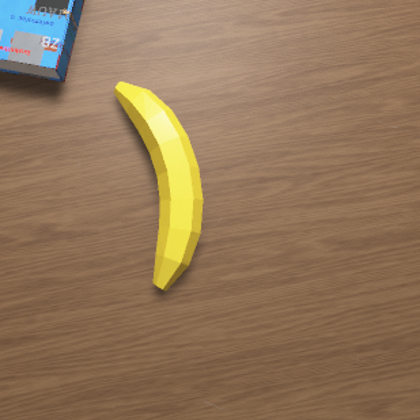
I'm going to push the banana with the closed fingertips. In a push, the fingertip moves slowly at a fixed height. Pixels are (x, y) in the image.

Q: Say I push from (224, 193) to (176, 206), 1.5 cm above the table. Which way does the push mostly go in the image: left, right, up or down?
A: left

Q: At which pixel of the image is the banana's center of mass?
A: (168, 174)

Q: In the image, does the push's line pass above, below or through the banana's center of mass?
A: Below it

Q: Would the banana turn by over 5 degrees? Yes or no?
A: Yes
